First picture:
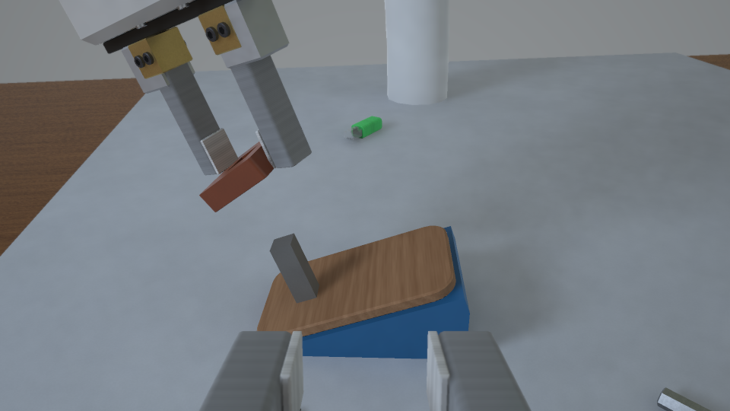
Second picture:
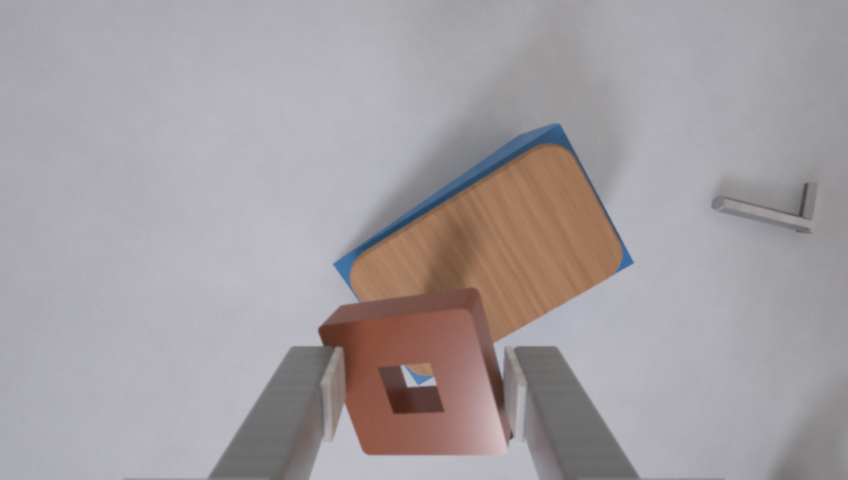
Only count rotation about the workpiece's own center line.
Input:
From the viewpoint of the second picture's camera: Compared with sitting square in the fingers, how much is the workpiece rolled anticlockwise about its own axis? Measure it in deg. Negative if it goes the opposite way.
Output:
16
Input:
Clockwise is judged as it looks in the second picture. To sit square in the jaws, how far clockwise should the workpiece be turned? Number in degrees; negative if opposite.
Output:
16
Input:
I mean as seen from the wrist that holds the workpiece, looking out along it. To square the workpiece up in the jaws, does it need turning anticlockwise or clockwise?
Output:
clockwise
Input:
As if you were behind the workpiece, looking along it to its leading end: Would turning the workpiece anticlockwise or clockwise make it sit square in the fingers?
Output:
clockwise
